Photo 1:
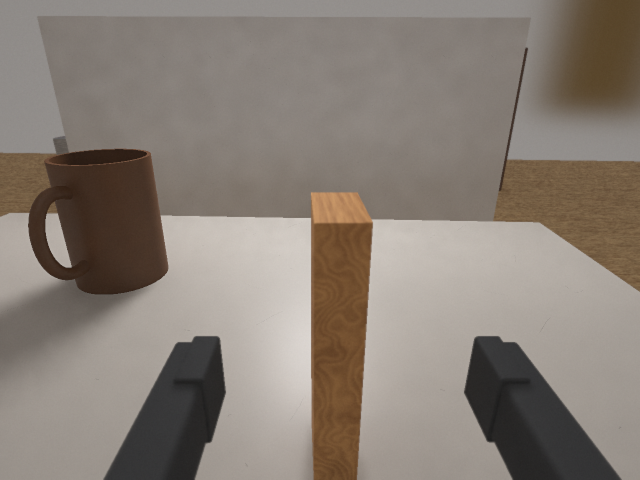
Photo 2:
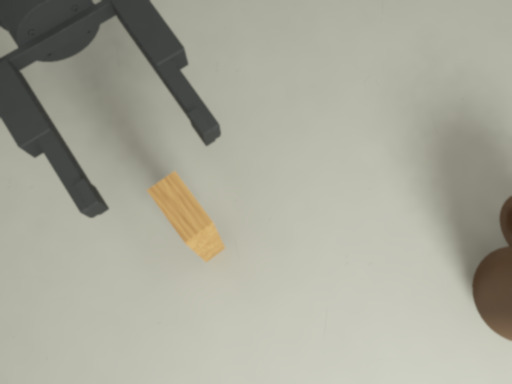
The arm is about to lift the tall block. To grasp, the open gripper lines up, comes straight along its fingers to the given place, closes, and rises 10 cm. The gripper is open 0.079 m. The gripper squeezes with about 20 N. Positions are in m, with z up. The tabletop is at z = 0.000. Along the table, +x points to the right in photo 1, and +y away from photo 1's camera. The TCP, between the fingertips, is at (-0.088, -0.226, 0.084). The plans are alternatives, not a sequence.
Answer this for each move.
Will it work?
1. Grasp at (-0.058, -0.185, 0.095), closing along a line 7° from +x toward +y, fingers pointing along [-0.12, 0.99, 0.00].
No
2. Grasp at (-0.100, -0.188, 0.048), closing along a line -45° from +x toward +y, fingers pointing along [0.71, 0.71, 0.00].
No
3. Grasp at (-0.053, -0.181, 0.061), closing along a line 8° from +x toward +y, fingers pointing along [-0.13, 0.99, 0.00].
No
